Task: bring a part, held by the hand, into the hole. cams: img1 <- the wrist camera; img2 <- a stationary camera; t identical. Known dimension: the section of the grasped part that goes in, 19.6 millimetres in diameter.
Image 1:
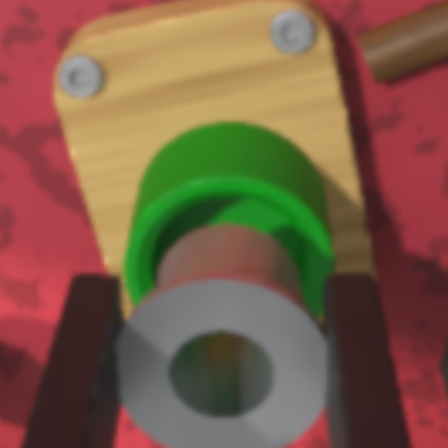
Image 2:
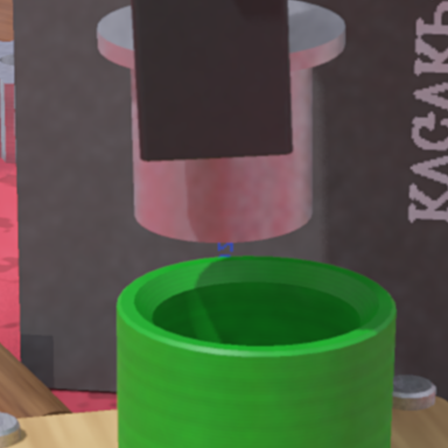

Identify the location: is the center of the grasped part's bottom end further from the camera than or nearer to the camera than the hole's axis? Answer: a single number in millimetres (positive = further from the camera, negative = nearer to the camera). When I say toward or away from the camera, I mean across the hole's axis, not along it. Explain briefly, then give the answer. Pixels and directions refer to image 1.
Image 1: leading end at (228, 288), hole at (229, 274)
Image 2: leading end at (223, 211), hole at (256, 301)
Let g be the gap along the axis, d the offset away from image 1's camera, and s the offset to the right in image 1
s ≈ 0.0 mm
In image 1 it looks 2.0 mm out along the axis: 0.5 g + 0.86 d = 2.0
In image 2 it looks 9.8 mm out along the axis: 0.94 g + 0.35 s = 9.8
Solving: g = 10.4 mm, d = -3.7 mm
=> -3.7
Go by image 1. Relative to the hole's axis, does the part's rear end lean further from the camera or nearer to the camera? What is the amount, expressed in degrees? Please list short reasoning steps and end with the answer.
If it were straight, the part would be seen about 31° from end-on
It's seen about 30° from end-on
Its rear end leans 31 - 30 = 1° nearer to the camera, so its leading end points further from the camera
=> 1° nearer
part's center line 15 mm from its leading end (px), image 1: (224, 347)
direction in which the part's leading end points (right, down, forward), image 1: [0.01, -0.43, 0.90]
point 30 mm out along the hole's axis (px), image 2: (261, 39)
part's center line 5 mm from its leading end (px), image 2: (223, 168)
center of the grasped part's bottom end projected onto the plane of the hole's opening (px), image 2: (222, 300)
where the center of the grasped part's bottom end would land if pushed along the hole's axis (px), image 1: (229, 251)
